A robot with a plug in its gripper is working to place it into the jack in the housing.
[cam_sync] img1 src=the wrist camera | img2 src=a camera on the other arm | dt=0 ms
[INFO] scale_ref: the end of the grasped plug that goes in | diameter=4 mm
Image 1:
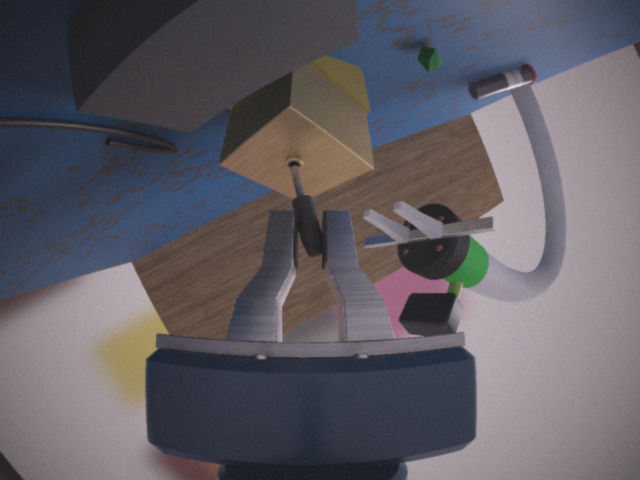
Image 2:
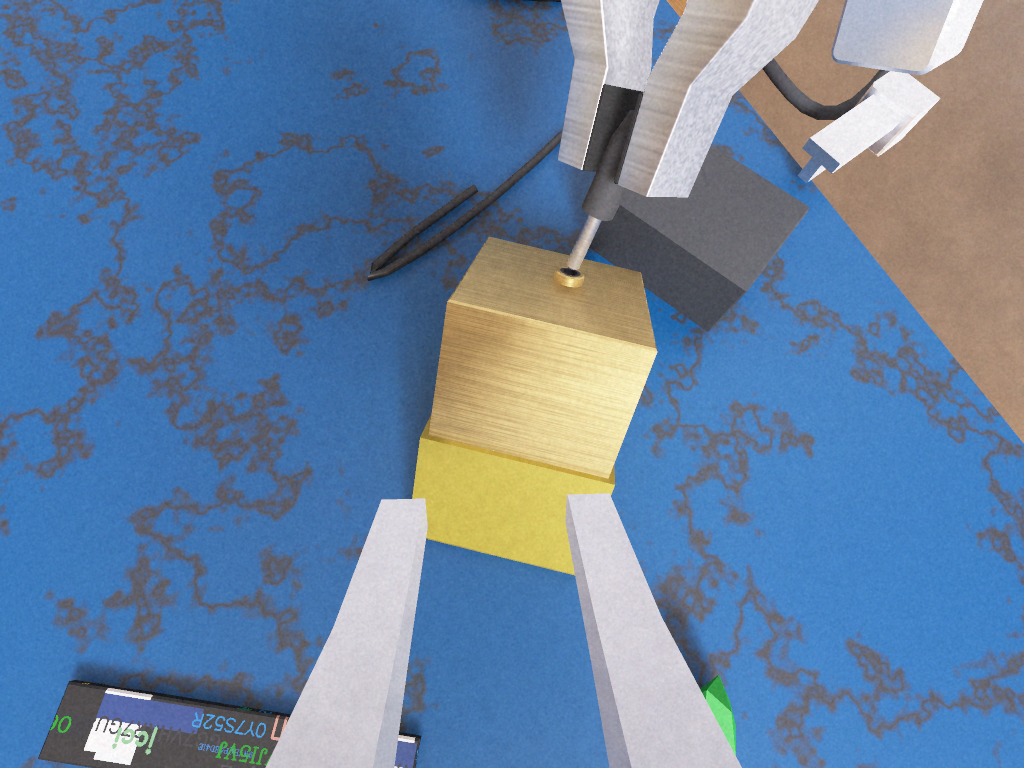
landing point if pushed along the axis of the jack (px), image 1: (293, 164)
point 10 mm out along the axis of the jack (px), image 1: (293, 182)
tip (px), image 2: (572, 267)
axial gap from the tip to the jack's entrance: 1.5 mm
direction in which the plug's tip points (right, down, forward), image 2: [-0.30, 0.68, 0.66]
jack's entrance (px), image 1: (293, 164)
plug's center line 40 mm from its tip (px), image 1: (313, 246)
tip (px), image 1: (293, 167)
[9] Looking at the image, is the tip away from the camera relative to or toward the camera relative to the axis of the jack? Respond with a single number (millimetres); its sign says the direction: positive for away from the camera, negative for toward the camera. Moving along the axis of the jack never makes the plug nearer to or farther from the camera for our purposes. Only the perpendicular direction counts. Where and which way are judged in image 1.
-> -0.2
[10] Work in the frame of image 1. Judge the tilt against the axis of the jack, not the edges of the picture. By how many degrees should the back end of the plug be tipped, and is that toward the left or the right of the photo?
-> 13°, toward the left.
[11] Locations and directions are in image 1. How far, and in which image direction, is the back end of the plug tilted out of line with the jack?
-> 13° to the right
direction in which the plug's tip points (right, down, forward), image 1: [-0.24, -0.92, 0.32]
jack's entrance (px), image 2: (570, 272)
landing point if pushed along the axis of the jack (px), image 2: (570, 272)
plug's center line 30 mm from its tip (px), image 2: (616, 169)
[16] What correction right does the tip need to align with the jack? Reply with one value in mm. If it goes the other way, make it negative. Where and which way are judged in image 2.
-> -0.1
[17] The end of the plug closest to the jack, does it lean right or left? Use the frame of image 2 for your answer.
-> It leans left.
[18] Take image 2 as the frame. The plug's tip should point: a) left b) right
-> b
